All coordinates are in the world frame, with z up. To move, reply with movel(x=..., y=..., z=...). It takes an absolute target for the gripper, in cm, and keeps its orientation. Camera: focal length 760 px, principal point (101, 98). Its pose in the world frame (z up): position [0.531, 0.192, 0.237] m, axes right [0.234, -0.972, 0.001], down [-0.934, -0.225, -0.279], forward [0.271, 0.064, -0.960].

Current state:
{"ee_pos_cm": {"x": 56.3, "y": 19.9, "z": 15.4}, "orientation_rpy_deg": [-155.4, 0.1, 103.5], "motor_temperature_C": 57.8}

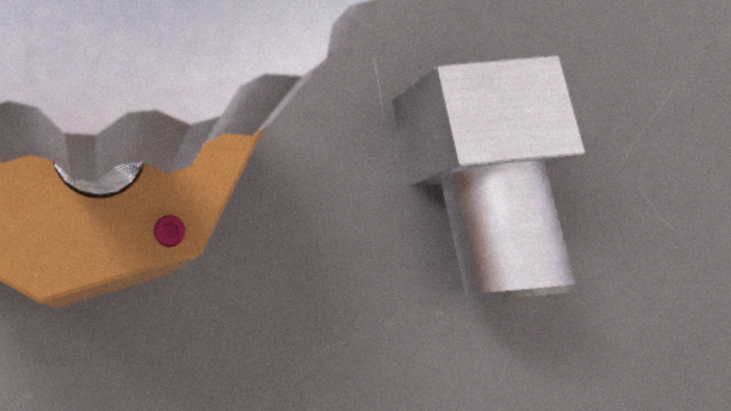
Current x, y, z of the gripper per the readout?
{"x": 56.3, "y": 19.9, "z": 15.4}
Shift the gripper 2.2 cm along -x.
movel(x=54.1, y=19.9, z=15.4)
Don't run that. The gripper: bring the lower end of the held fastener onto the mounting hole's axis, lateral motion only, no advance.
movel(x=56.3, y=19.9, z=15.4)
